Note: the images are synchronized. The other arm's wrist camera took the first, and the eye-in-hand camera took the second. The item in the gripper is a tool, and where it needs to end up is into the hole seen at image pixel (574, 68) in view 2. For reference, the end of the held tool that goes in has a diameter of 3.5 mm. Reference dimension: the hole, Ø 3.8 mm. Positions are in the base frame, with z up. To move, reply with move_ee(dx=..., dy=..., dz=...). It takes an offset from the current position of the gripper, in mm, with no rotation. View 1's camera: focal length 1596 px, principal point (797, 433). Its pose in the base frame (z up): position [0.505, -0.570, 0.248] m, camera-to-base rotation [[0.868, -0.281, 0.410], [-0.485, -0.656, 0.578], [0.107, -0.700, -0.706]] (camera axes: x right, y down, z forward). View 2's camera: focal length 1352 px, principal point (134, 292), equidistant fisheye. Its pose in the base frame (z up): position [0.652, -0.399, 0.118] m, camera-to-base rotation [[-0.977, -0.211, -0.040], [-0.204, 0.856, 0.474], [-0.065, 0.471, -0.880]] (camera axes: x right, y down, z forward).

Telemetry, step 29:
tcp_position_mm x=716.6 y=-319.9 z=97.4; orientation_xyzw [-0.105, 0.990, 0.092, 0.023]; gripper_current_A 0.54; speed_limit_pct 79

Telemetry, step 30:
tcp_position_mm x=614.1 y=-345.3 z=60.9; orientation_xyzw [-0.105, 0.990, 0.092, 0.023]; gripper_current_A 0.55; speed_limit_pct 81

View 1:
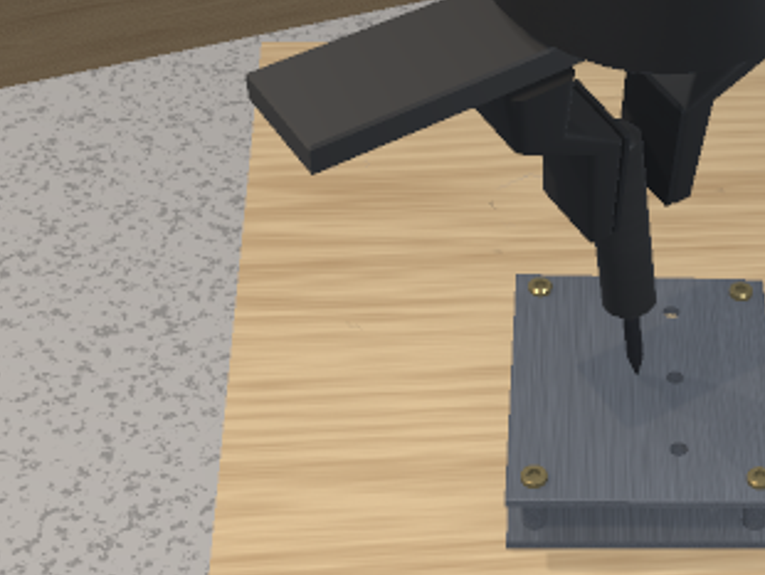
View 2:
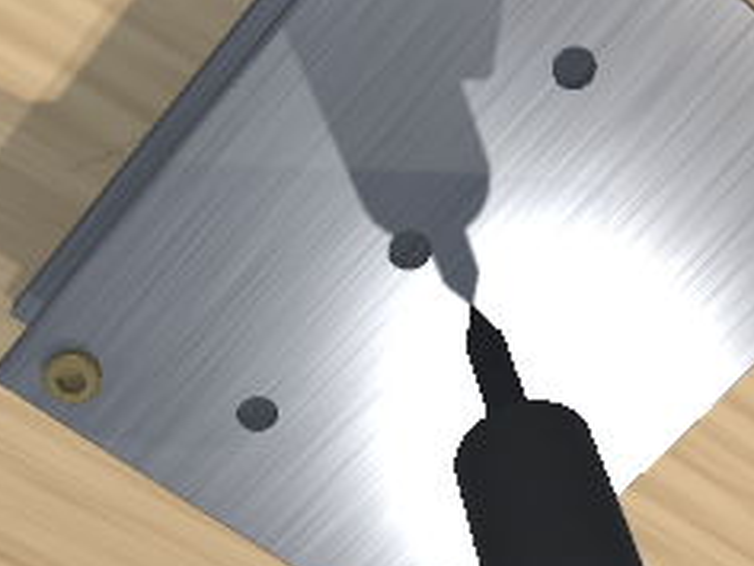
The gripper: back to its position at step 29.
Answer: move_ee(dx=102.5, dy=25.4, dz=36.5)
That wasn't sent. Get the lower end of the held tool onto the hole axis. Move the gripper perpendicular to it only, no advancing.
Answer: move_ee(dx=-1.5, dy=-23.1, dz=0.0)
